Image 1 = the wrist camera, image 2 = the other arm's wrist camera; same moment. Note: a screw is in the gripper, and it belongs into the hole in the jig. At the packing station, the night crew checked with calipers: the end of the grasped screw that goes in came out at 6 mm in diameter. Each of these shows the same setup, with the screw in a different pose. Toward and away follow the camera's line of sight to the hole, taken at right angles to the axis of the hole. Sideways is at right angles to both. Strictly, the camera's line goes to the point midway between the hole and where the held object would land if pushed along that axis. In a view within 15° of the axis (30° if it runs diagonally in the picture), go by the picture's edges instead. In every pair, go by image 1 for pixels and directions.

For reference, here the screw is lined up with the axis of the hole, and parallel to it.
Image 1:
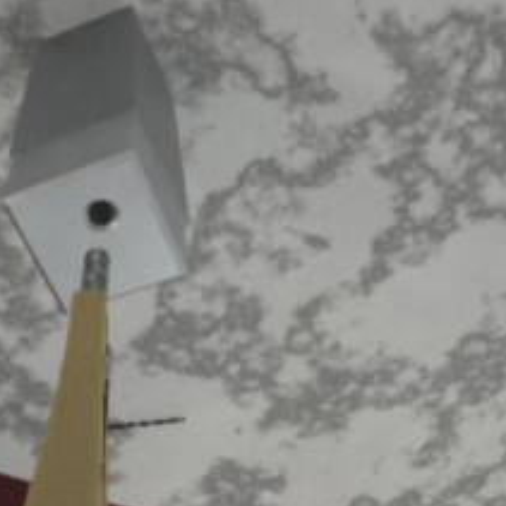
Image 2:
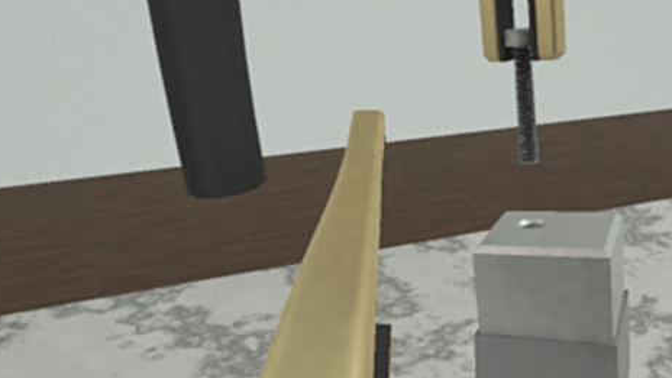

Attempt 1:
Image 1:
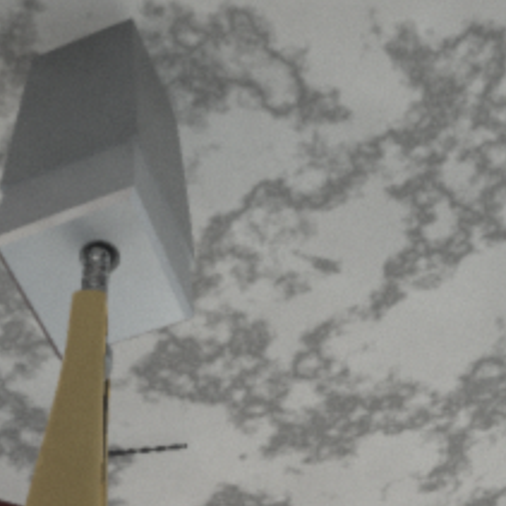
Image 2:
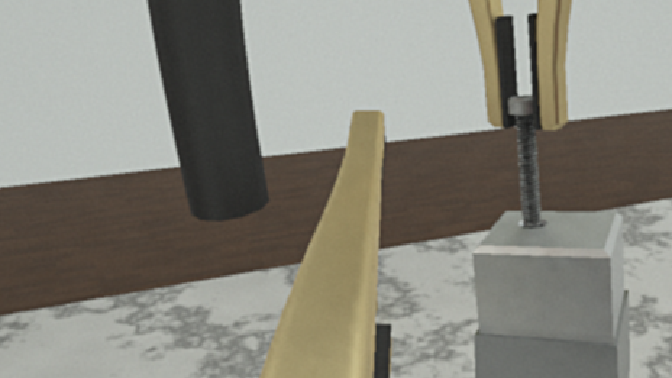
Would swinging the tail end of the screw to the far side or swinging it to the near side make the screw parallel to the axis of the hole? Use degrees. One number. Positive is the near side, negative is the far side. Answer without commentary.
0
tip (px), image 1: (97, 257)
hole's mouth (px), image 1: (99, 257)

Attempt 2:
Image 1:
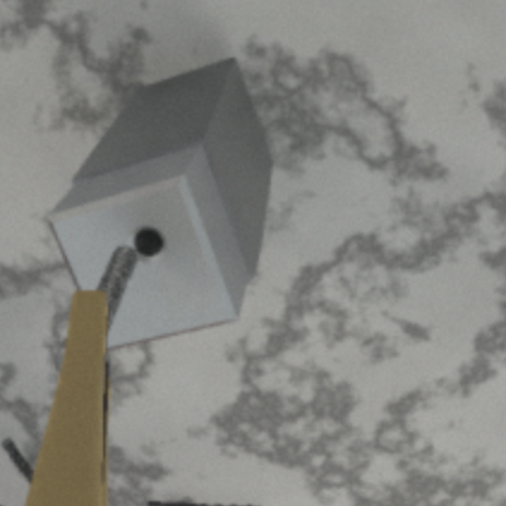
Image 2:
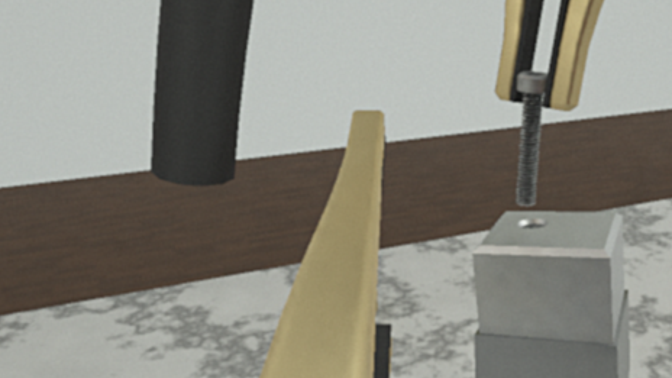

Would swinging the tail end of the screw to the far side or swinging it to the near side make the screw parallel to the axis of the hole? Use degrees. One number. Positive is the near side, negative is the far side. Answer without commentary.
8
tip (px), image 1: (126, 255)
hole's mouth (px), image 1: (147, 244)

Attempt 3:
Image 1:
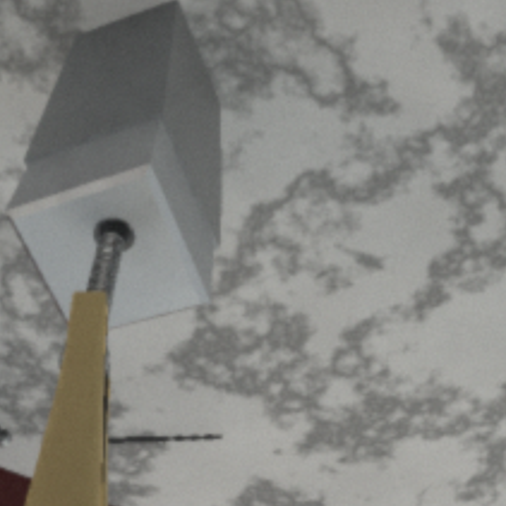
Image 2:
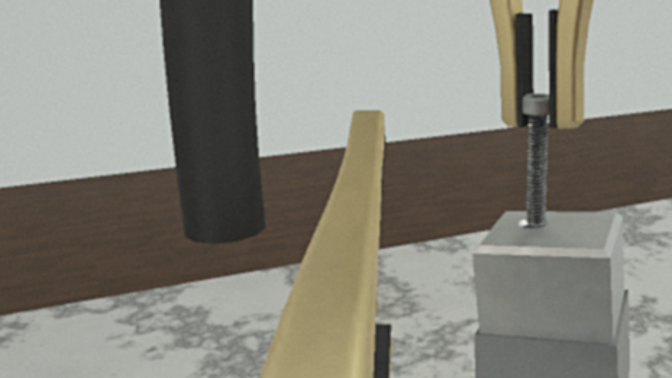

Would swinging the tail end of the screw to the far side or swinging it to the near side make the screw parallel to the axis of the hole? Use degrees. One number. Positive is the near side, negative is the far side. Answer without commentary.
6

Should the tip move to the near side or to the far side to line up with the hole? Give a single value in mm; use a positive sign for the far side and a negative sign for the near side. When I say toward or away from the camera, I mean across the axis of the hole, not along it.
-1
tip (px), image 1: (111, 242)
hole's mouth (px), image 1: (114, 235)

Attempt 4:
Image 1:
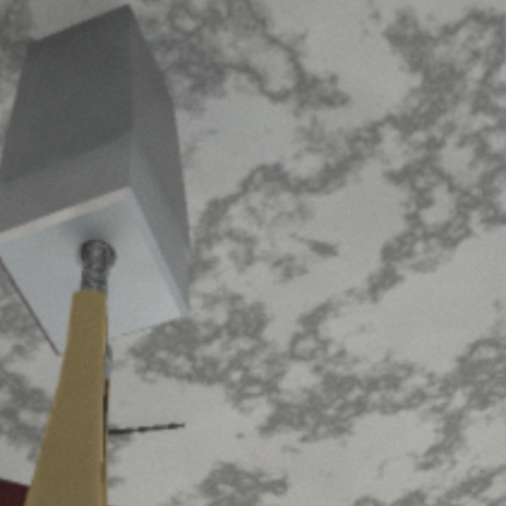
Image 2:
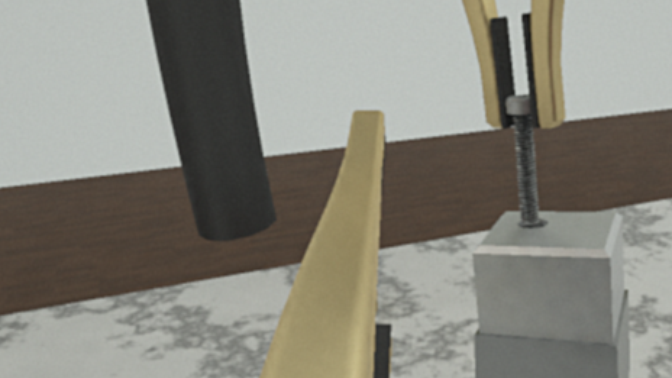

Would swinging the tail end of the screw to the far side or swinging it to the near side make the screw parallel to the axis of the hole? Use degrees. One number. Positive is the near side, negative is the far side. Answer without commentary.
0

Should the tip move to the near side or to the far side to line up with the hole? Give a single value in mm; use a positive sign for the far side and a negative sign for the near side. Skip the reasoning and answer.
1
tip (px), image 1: (97, 251)
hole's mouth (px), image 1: (95, 256)
